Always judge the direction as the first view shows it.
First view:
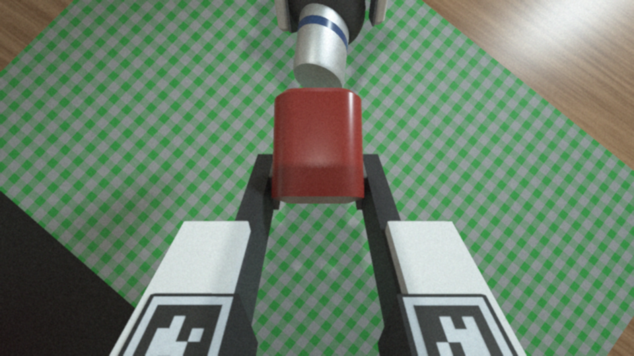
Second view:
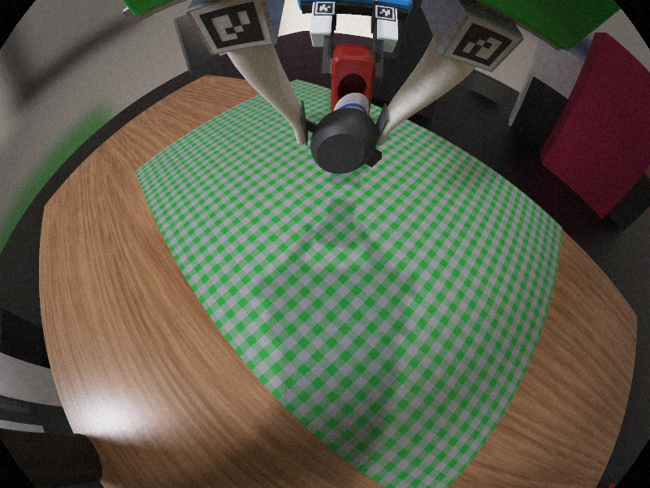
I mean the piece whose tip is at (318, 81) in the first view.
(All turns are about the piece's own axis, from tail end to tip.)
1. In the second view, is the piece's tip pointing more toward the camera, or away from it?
away
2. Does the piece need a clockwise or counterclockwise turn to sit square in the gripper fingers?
clockwise
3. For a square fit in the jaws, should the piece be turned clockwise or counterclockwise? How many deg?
clockwise, 27.4 deg
